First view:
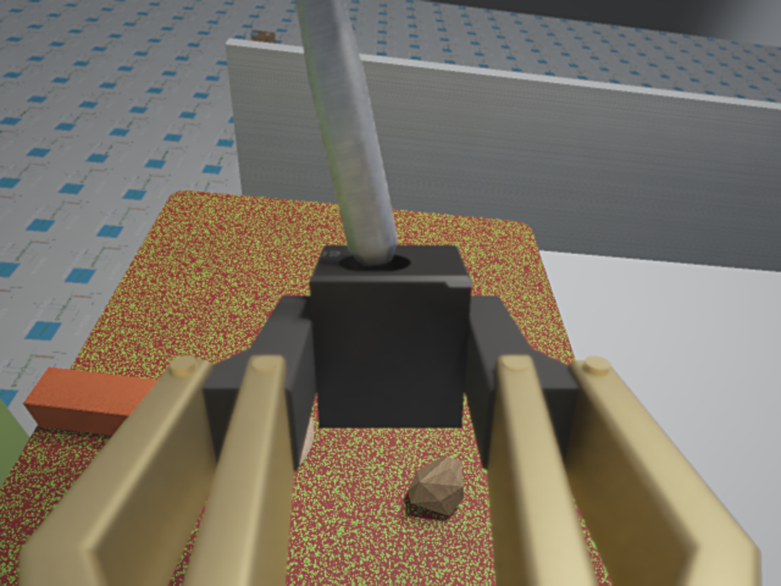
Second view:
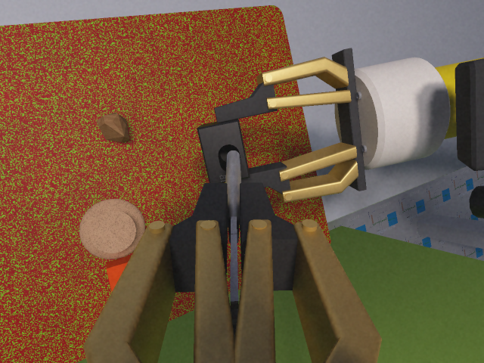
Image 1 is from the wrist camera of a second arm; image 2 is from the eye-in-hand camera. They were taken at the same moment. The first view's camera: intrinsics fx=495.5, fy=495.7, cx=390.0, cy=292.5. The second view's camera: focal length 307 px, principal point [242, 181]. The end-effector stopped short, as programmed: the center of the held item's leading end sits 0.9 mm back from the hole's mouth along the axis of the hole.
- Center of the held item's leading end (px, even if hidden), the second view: [233, 157]

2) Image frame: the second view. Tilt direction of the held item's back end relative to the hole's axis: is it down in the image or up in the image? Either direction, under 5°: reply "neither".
Down

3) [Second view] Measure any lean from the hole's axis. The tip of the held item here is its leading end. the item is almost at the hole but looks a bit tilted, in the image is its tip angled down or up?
its tip is angled up.

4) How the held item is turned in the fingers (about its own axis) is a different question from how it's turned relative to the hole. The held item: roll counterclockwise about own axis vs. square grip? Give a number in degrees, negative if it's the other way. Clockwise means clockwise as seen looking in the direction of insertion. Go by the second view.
0
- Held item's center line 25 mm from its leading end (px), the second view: [233, 174]
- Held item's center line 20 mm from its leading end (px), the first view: [357, 175]
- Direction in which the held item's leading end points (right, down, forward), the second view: [-0.03, -0.43, 0.90]

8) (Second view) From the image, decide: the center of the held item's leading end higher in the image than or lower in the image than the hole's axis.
Higher

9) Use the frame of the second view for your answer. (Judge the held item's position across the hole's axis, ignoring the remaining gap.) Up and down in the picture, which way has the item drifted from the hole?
Up

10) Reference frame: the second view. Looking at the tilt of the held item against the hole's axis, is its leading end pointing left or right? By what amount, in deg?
1° right

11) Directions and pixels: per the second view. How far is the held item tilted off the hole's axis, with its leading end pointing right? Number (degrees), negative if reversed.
1
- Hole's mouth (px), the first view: [375, 262]
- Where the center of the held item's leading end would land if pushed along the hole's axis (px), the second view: [233, 157]
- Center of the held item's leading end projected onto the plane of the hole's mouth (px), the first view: [376, 265]

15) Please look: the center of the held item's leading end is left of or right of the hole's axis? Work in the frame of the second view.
Right

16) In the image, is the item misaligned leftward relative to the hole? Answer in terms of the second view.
No
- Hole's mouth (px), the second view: [229, 158]
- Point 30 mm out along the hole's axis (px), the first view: [373, 129]

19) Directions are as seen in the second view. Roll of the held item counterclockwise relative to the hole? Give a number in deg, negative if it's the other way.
-11

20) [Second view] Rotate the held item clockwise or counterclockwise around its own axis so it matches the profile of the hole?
Counterclockwise
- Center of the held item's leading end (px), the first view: [376, 262]
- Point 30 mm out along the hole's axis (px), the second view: [230, 168]
